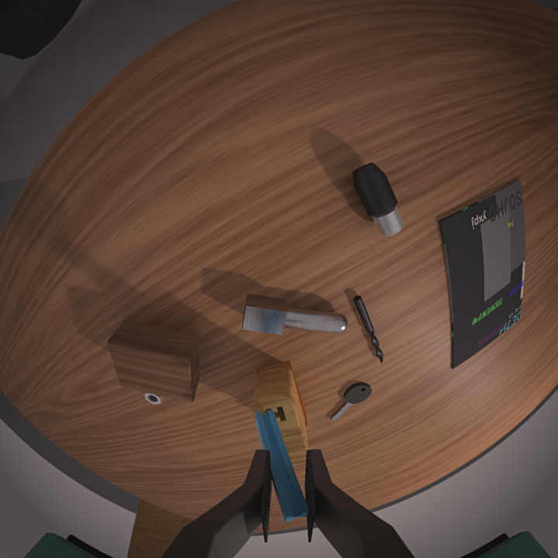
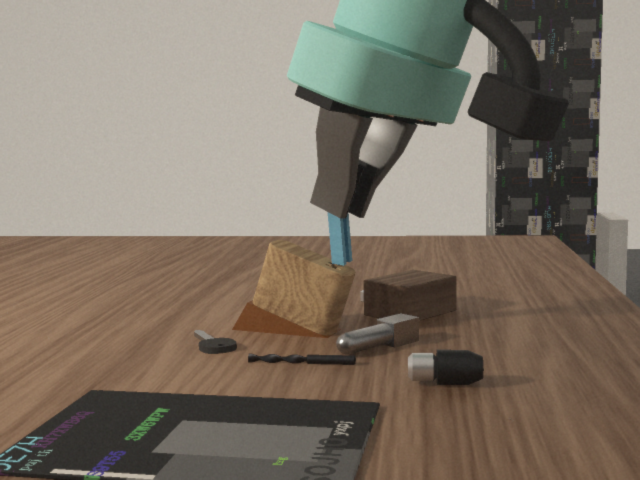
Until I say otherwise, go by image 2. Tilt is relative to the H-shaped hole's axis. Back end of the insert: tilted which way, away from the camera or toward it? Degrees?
Toward the camera, 6°
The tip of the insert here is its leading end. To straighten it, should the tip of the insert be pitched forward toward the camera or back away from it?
The tip should be pitched forward toward the camera.
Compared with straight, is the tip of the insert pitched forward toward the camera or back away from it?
The tip is pitched back away from the camera.
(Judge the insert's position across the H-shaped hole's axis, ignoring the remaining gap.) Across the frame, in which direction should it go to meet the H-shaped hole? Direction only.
left
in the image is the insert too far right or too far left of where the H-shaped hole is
too far right
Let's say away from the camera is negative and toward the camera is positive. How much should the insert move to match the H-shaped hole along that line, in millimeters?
+4.2 mm
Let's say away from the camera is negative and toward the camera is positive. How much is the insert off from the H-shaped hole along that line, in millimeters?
-4.2 mm
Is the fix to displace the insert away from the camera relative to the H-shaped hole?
No
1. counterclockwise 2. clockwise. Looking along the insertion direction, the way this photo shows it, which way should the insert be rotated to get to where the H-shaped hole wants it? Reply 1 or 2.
1
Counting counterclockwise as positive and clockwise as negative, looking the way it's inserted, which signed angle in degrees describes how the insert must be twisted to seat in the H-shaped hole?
13°
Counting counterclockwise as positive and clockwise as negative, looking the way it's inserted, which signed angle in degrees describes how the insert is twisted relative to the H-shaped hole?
-13°
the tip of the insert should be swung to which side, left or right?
left
